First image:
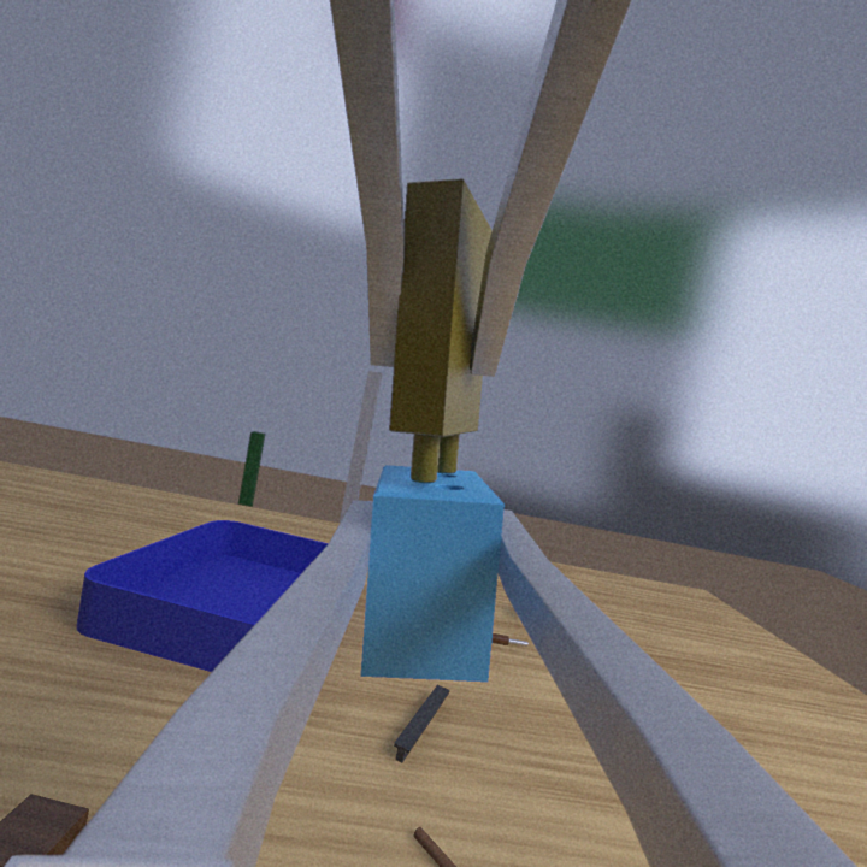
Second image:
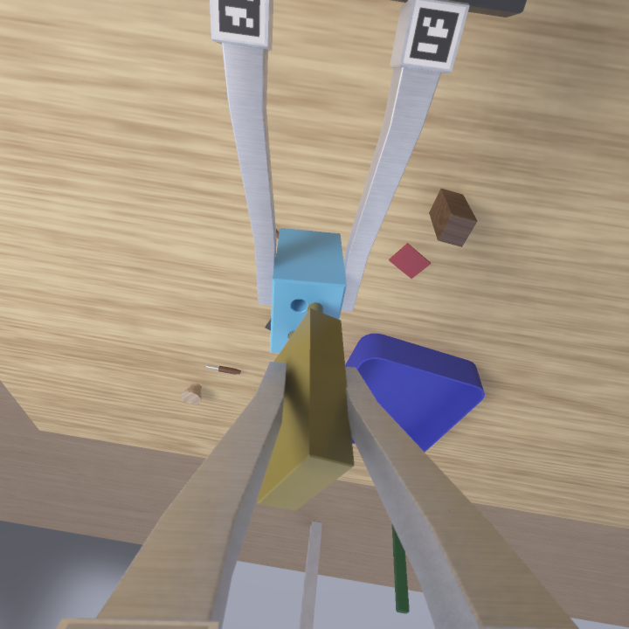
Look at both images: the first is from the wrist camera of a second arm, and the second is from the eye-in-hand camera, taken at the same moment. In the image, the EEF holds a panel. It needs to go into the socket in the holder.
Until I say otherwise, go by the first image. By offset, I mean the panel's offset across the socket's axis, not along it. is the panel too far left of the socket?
yes

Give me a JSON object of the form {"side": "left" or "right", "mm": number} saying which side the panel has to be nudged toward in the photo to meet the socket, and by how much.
{"side": "right", "mm": 3}

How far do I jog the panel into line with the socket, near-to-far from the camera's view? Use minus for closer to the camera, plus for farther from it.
+2 mm

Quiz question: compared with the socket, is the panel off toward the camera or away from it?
Toward it
